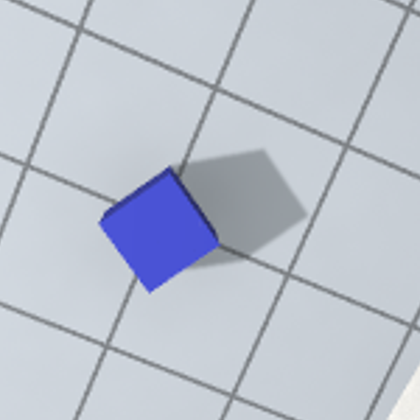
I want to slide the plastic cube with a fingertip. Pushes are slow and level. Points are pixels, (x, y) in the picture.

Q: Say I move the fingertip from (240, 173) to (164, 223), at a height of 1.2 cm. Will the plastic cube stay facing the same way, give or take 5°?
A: Yes.
